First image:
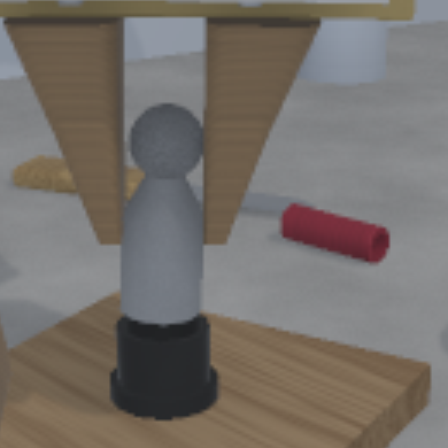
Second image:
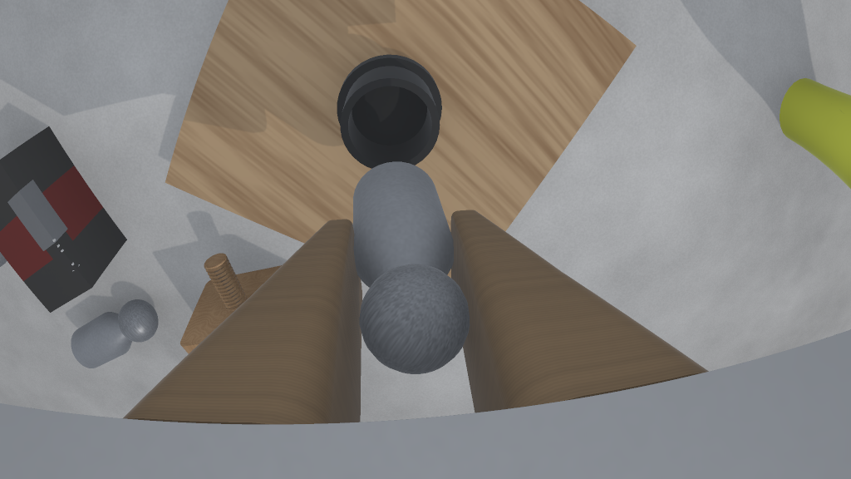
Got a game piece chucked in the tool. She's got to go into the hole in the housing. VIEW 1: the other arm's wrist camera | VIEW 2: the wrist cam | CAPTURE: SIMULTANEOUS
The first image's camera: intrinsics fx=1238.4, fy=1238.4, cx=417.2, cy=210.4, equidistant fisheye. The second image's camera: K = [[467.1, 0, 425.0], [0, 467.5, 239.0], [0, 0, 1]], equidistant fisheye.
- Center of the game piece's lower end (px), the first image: [160, 309]
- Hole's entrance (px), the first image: [162, 324]
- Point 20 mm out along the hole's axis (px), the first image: [161, 243]
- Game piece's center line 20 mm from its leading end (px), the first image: [163, 223]
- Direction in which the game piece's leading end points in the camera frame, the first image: [-0.10, 0.95, 0.29]
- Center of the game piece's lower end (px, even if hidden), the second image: [395, 199]
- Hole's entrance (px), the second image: [390, 126]
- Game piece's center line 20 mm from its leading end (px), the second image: [403, 251]
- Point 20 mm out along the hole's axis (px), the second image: [391, 161]
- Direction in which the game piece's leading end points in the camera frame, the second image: [-0.13, -0.53, 0.84]
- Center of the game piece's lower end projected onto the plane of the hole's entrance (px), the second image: [394, 181]
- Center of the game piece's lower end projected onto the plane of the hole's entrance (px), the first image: [161, 348]
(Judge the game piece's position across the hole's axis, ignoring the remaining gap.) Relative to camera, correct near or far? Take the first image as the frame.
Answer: Far
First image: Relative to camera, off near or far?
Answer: Near
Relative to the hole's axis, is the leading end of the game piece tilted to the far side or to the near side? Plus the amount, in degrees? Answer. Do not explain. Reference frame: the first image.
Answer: 0°
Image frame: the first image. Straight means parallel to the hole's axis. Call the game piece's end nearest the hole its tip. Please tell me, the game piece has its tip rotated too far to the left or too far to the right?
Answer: Too far to the left.
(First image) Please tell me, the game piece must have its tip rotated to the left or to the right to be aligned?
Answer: To the right.
